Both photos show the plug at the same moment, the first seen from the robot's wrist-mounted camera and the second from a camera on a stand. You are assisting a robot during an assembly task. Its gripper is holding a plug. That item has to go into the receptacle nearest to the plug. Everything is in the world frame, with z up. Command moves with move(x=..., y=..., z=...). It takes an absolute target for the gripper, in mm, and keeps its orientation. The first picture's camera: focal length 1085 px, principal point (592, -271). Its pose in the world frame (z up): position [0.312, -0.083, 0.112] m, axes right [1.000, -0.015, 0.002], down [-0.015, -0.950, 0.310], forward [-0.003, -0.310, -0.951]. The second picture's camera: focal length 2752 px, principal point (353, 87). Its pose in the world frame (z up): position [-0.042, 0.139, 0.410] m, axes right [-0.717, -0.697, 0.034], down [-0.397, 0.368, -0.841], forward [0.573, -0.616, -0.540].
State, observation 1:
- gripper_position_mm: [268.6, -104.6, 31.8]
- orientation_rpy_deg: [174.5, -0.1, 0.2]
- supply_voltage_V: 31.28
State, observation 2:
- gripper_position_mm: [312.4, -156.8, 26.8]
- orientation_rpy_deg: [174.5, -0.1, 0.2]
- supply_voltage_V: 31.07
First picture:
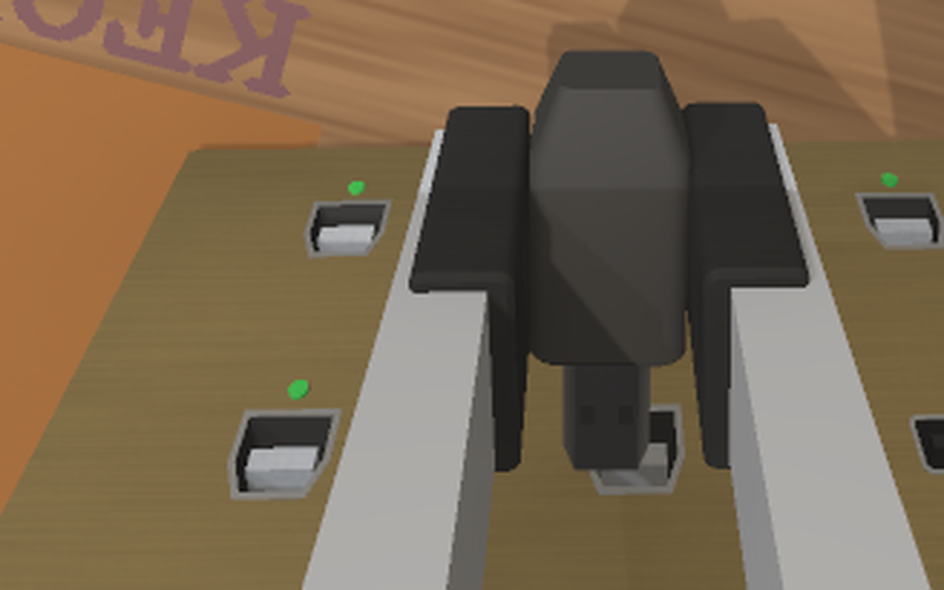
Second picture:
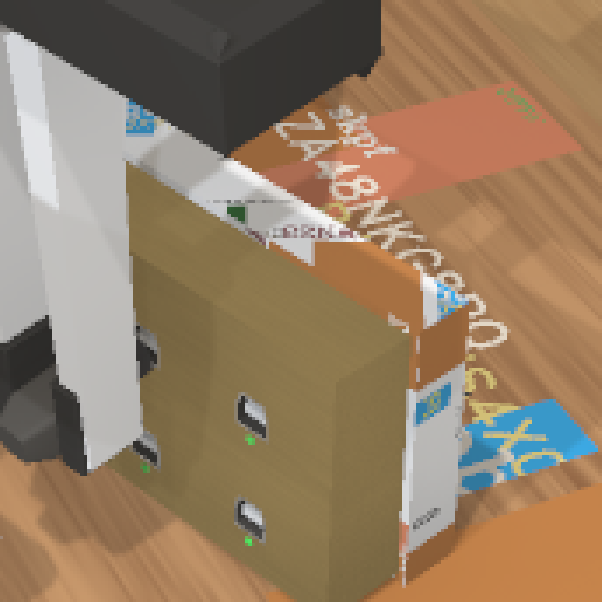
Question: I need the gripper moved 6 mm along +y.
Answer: move(x=312.4, y=-150.8, z=26.8)

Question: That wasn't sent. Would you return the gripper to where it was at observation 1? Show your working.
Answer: Now at [312.4, -156.8, 26.8]
Move by [-43.8, 52.2, 5.0]
x: 312.4 - 43.8 = 268.6
y: -156.8 + 52.2 = -104.6
z: 26.8 + 5.0 = 31.8
Answer: move(x=268.6, y=-104.6, z=31.8)
